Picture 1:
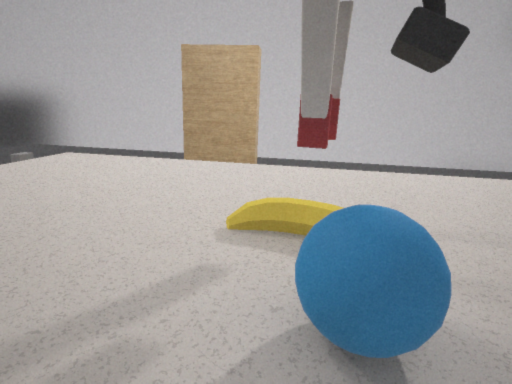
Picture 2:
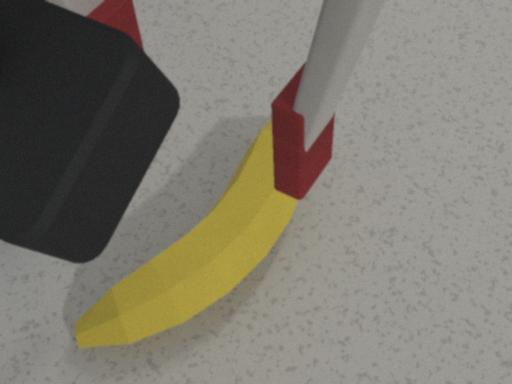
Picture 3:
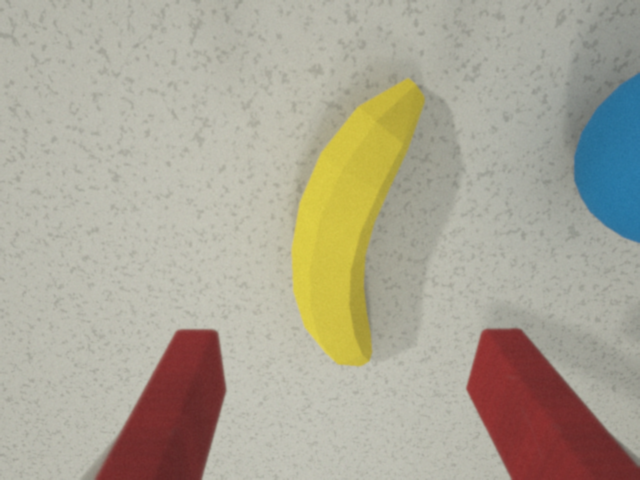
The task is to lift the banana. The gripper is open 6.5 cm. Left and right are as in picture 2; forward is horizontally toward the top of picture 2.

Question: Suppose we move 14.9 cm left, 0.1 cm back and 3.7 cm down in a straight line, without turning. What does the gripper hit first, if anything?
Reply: The ball
